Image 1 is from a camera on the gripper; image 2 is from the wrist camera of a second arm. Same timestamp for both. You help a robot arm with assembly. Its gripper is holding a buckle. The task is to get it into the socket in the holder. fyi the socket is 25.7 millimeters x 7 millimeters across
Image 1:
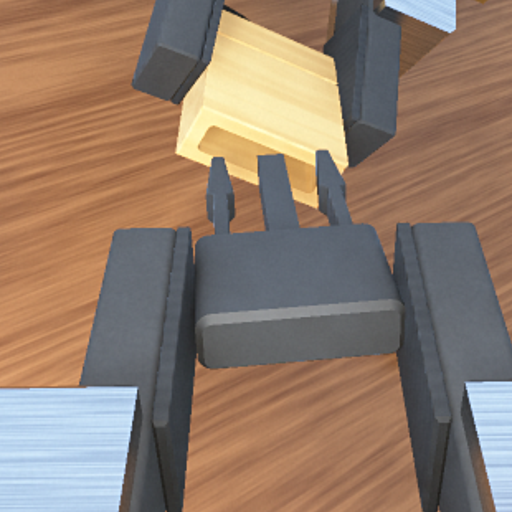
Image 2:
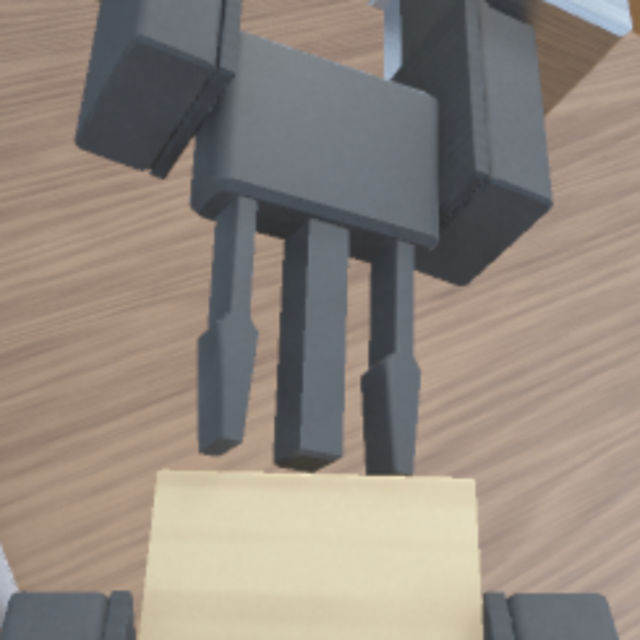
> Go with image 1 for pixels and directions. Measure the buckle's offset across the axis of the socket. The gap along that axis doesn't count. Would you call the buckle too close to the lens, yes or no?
Yes

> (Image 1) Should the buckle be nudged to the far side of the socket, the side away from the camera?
Yes

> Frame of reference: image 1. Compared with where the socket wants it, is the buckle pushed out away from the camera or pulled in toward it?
Pulled in

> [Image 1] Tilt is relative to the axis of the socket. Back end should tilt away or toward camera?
away

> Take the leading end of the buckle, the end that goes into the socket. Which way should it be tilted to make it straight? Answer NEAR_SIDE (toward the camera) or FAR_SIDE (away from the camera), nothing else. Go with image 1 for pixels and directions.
NEAR_SIDE

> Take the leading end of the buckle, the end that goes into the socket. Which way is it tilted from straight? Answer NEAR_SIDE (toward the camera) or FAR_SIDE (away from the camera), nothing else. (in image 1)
FAR_SIDE

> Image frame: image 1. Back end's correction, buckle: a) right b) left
b

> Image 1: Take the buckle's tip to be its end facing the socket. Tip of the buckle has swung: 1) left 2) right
1

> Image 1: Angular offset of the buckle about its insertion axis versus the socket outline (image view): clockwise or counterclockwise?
counterclockwise

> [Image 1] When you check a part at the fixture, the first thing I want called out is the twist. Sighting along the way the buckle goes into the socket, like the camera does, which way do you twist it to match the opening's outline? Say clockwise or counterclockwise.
clockwise

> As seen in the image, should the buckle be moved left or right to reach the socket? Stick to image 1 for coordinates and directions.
Left
